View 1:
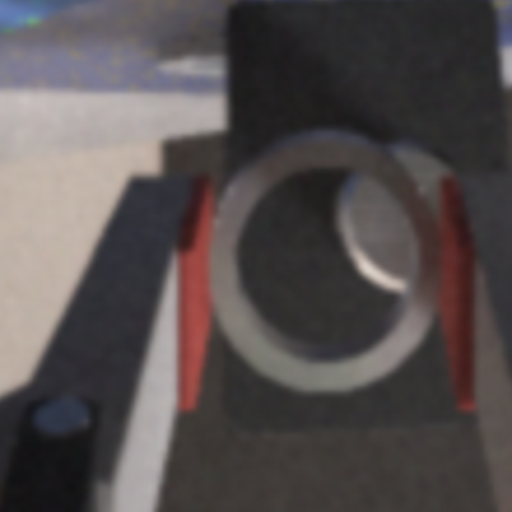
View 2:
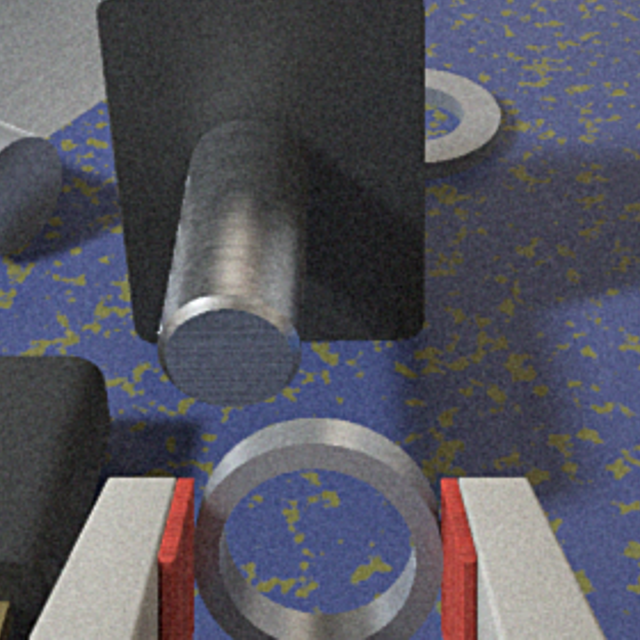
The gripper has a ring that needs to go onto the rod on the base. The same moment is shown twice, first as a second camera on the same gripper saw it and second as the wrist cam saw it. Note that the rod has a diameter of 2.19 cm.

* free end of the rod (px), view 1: (409, 215)
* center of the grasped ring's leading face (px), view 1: (324, 249)
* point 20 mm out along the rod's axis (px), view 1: (419, 215)
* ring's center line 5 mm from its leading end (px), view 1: (326, 261)
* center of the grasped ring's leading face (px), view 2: (319, 528)
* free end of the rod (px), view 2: (228, 358)
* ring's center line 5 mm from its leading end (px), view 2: (317, 554)
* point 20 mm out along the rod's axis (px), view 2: (217, 464)
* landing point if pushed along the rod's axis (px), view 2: (322, 338)
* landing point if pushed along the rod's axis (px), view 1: (321, 242)

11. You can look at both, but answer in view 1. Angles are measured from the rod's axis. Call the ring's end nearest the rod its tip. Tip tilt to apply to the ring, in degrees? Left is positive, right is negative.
-2°

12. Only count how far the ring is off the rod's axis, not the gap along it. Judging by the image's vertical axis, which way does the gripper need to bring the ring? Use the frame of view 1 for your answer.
Up

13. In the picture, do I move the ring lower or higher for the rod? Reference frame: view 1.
Move it higher in the picture.

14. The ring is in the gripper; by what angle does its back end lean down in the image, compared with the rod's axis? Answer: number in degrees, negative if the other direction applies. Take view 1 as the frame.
15

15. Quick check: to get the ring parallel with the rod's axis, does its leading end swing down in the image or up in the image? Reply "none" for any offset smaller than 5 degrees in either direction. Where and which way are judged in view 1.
down

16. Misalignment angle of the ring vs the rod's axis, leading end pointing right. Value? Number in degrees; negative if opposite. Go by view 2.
3
